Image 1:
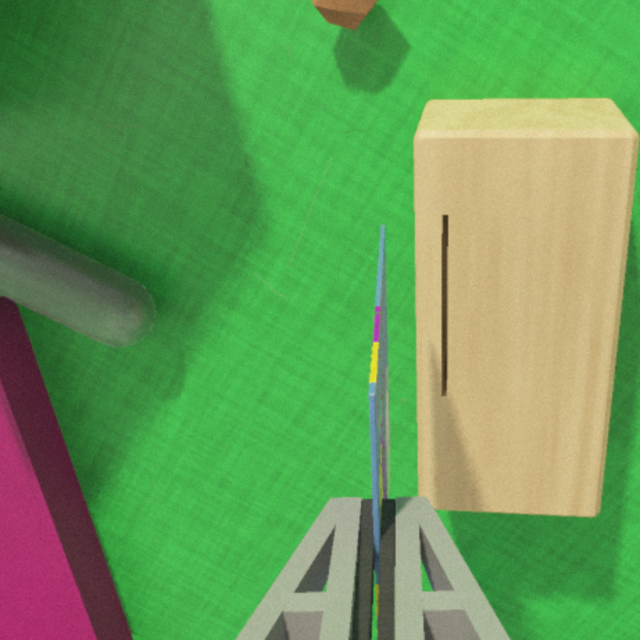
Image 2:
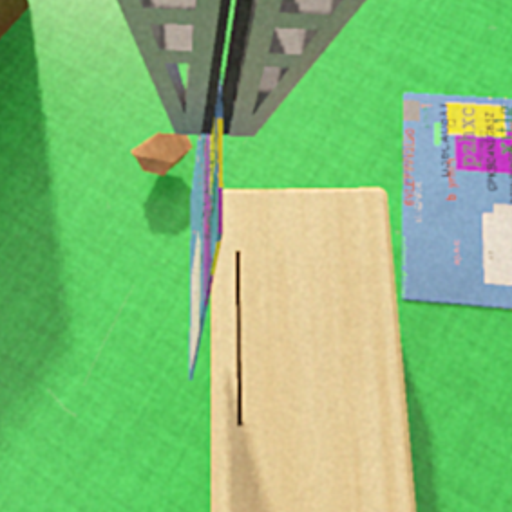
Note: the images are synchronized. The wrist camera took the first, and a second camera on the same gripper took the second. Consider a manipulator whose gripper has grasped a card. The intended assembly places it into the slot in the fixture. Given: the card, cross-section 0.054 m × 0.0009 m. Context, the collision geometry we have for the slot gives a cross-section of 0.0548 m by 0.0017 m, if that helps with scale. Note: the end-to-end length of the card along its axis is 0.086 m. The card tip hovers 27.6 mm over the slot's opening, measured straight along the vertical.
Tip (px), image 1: (385, 332)
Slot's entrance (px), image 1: (444, 310)
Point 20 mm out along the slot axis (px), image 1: (441, 342)
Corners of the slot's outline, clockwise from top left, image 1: (441, 217), (448, 217), (447, 393), (441, 393)
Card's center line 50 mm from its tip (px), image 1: (382, 436)
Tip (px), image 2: (191, 284)
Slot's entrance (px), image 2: (238, 334)
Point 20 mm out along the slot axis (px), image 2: (239, 314)
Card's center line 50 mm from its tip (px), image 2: (205, 195)
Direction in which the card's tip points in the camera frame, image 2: [-0.02, 0.44, 0.90]
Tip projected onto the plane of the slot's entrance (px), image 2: (195, 315)
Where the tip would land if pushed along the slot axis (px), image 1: (396, 288)
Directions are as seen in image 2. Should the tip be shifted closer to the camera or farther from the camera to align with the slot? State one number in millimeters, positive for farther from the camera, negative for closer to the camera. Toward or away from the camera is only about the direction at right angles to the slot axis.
-6.6
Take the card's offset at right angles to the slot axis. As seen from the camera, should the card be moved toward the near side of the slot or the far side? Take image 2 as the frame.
near
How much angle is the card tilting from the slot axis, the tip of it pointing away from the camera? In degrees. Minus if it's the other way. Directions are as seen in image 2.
-3.3
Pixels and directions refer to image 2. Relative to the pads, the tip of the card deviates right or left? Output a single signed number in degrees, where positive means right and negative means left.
0.0
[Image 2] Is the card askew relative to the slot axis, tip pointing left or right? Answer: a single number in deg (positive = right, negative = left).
-5.8
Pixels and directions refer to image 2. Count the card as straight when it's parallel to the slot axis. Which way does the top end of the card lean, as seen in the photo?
Right
